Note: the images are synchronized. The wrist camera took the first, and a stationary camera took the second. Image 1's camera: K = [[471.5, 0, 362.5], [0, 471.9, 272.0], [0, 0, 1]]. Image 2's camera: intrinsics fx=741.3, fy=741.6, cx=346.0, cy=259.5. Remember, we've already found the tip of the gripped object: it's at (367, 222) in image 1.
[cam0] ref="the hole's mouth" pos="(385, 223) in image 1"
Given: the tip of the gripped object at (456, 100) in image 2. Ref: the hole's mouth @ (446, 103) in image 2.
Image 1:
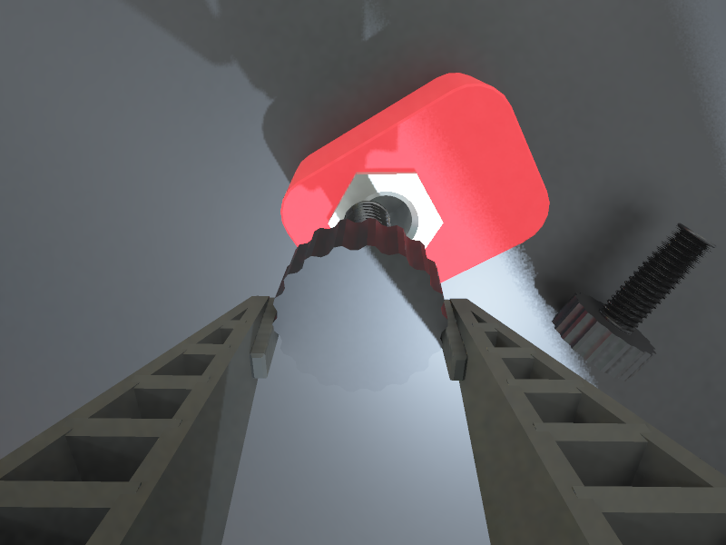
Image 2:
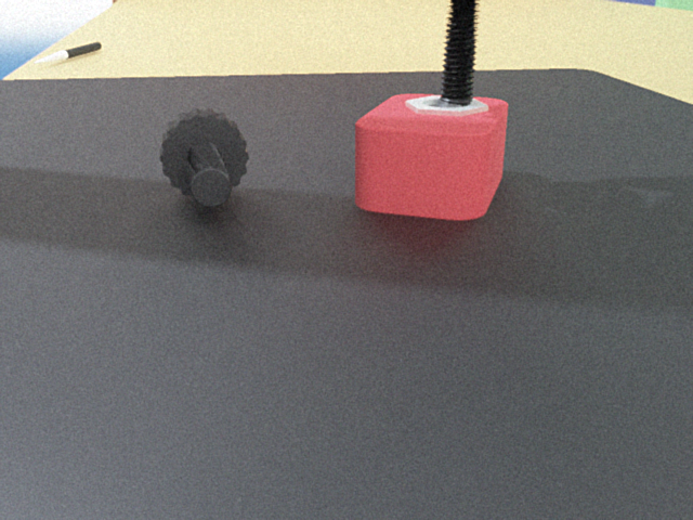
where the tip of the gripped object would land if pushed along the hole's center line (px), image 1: (367, 221)
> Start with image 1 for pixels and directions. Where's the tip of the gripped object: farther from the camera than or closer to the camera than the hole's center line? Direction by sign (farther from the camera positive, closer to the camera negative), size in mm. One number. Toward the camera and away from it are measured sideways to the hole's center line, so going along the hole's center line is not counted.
-1
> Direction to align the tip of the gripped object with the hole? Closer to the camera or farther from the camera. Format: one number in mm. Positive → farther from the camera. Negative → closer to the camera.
1
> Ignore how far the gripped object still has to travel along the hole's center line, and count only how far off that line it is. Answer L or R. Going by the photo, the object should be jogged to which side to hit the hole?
R
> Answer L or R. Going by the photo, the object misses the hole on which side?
L
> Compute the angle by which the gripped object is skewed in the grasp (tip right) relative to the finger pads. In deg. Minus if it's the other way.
2
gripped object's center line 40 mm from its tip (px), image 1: (360, 307)
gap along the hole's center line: 0 mm
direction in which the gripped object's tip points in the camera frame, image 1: [0.04, -0.46, 0.88]
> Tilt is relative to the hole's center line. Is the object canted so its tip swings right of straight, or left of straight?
Right
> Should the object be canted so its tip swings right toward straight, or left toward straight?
Left
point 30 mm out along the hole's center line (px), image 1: (392, 280)
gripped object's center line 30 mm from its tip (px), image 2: (463, 9)
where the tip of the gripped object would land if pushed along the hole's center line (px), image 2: (456, 101)
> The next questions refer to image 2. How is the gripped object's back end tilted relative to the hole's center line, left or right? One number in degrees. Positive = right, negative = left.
1
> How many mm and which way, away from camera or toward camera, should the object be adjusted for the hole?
3 mm toward the camera.
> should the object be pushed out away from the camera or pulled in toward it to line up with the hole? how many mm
pulled in toward the camera, 3 mm
